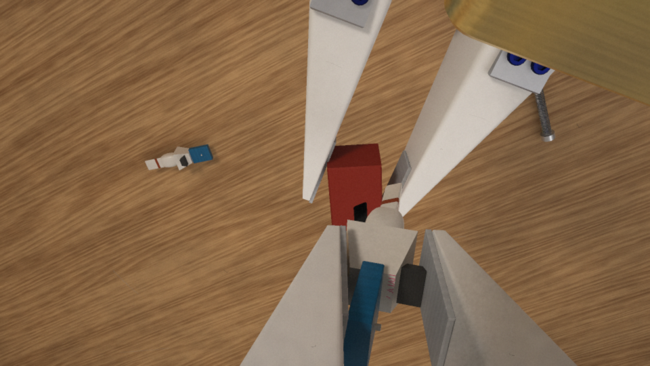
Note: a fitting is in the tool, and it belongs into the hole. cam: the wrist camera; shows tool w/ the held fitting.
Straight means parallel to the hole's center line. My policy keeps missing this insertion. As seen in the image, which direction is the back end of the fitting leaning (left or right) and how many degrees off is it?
Left, 11 degrees

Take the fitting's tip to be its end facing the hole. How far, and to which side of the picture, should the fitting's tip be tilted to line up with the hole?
11° to the left

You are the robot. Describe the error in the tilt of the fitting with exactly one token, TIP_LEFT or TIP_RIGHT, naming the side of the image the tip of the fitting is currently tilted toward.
TIP_RIGHT

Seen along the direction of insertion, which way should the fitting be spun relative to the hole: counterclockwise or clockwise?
It should be spun counterclockwise.

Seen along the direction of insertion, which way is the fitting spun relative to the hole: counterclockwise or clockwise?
It's spun clockwise.

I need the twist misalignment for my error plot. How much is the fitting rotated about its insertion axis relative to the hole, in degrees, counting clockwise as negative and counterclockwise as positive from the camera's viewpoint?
-7°

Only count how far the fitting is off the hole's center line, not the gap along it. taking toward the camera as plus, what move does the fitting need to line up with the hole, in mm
-25.4 mm

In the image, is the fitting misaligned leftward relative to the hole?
No

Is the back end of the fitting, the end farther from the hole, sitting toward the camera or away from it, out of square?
Toward the camera

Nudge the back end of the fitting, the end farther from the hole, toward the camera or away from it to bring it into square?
Away from it
